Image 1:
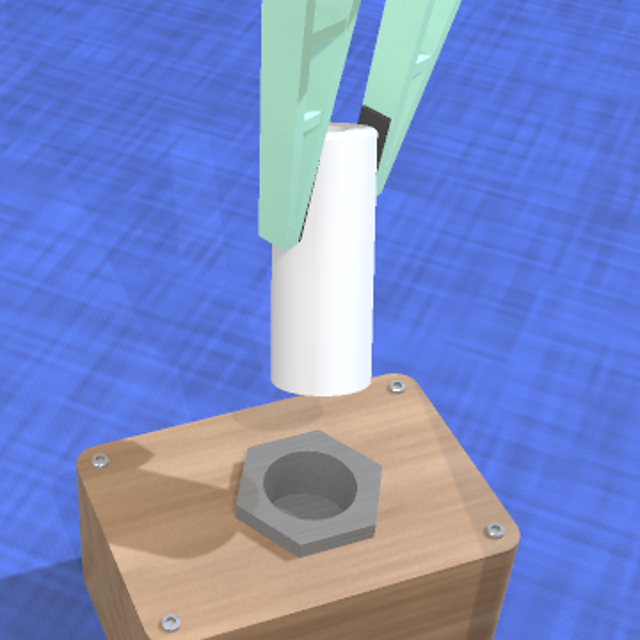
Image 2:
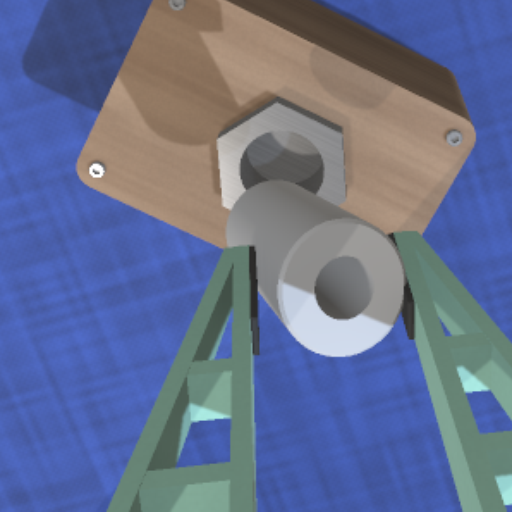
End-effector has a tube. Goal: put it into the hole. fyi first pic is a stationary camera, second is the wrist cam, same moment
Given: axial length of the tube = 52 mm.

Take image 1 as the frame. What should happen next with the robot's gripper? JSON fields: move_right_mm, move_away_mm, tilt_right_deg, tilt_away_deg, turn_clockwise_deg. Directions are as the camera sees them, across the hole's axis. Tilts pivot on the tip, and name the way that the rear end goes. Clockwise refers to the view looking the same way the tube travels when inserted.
{"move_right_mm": 0.1, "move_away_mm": -1.1, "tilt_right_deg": 5, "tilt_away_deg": -24, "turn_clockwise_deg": 0}
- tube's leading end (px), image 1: (320, 380)
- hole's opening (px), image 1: (310, 484)
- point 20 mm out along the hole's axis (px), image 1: (317, 420)
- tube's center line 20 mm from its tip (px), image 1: (322, 286)
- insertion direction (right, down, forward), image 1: [-0.02, 0.73, 0.68]
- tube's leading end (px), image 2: (274, 229)
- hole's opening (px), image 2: (281, 170)
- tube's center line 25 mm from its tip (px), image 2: (303, 253)
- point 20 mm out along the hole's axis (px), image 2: (274, 209)
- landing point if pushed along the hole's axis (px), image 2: (285, 167)
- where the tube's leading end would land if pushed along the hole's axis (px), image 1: (310, 481)
